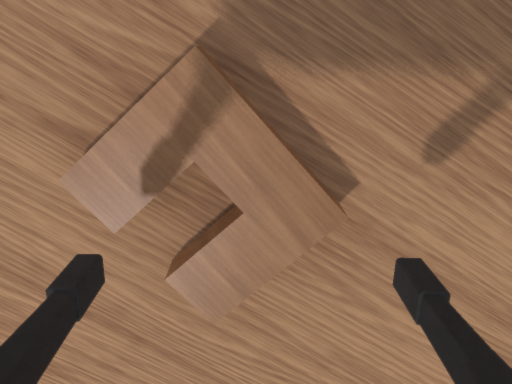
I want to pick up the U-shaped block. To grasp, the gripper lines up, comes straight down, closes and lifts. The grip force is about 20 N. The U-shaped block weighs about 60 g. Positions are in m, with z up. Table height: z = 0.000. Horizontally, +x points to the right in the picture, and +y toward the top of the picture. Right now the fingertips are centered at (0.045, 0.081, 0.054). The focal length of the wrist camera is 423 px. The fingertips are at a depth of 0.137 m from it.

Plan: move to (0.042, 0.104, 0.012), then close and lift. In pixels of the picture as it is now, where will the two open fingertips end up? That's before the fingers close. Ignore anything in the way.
(124, 169) and (357, 172)

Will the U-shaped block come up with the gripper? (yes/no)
no

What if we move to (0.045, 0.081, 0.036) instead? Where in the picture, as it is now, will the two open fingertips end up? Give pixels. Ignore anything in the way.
(119, 245) and (376, 248)
